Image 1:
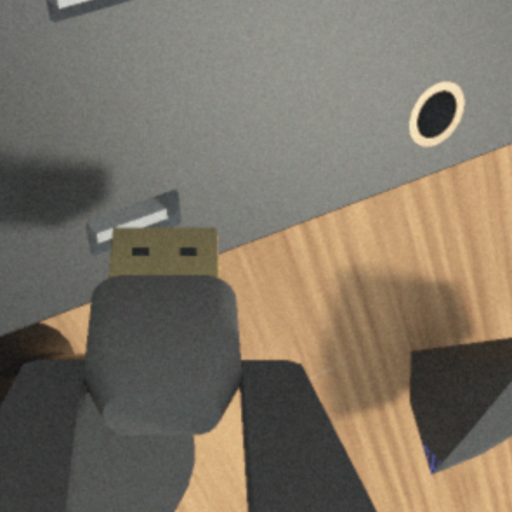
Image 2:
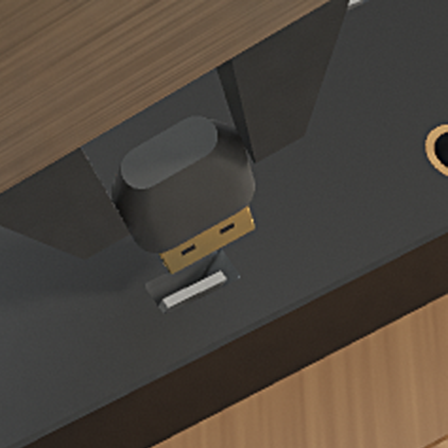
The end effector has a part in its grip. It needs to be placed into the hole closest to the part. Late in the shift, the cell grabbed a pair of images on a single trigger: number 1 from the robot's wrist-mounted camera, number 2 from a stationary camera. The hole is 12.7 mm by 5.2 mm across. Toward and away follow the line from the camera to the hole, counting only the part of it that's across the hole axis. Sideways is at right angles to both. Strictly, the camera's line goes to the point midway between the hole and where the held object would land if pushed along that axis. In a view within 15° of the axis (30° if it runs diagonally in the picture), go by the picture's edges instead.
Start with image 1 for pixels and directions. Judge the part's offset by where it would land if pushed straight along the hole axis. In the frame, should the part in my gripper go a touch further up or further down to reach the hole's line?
down

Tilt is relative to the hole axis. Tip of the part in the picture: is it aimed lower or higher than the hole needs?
higher

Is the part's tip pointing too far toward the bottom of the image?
No

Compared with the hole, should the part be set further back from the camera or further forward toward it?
Further back

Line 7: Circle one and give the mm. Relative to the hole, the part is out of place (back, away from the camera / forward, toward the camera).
Forward, toward the camera, 1.5 mm

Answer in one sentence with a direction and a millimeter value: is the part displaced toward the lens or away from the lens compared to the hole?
It is displaced 1.5 mm toward the lens.

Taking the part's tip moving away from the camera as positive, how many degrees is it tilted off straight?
17.1°

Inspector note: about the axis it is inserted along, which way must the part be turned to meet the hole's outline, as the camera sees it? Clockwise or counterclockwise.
counterclockwise

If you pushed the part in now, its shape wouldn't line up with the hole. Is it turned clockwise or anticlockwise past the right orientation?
It's turned clockwise past it.

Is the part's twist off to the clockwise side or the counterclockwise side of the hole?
clockwise
